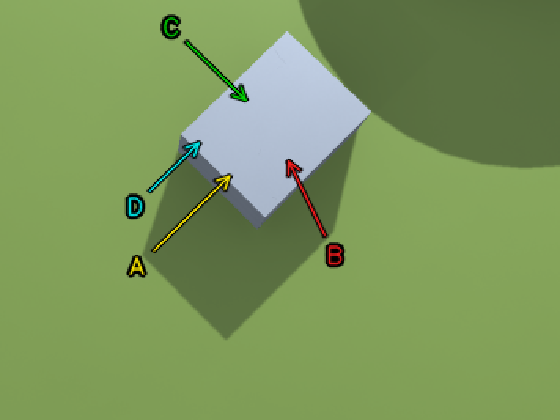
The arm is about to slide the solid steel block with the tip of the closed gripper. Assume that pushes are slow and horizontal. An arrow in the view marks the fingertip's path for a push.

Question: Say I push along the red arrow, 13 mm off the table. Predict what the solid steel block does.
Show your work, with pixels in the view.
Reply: The push goes from [324, 235] to [288, 161].
In the view, it goes mostly up.
The center of mass is at [271, 131].
The push's line passes through the center of mass.
Pushing up, through the center of mass, slides it with almost no turn.
Answer: It slides along with almost no turn.
